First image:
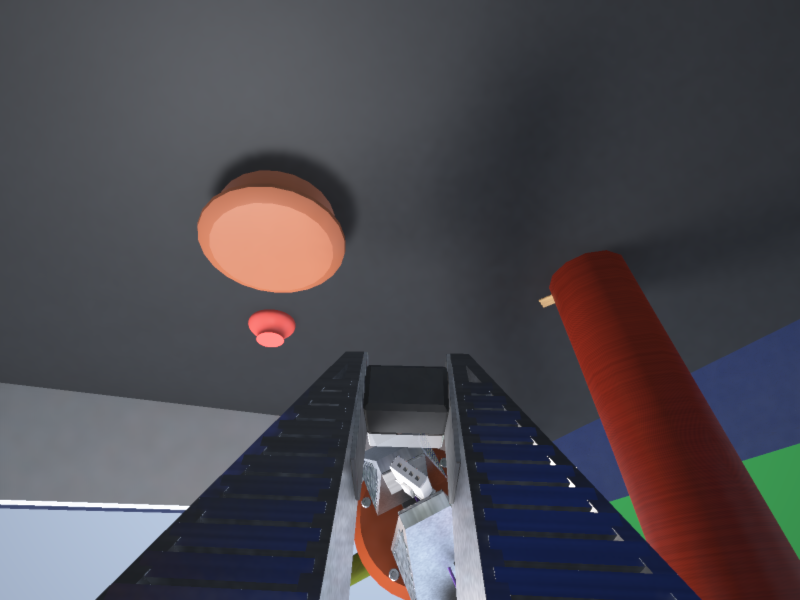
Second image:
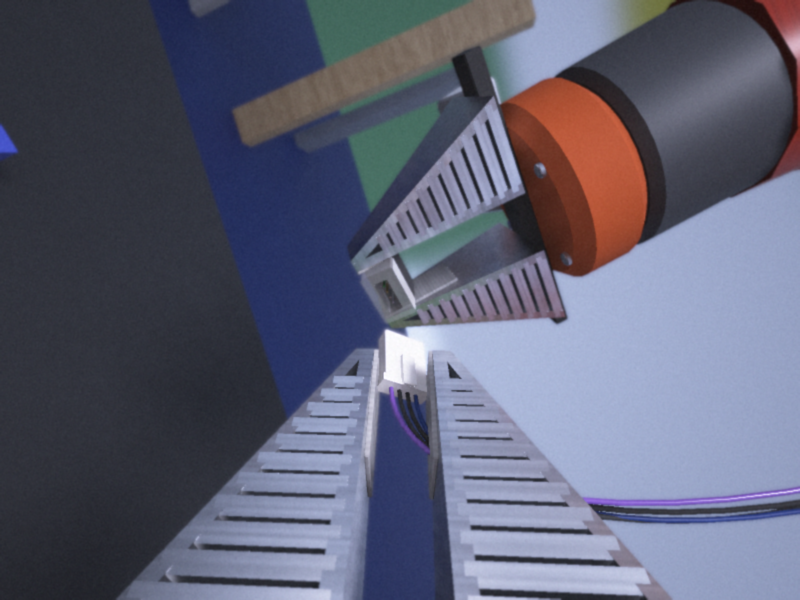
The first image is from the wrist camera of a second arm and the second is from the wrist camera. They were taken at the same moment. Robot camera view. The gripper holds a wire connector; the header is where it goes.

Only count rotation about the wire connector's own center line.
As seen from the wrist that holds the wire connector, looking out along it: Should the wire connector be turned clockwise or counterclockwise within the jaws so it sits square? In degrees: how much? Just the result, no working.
counterclockwise, 28°
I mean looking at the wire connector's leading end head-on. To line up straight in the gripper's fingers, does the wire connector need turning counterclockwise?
no
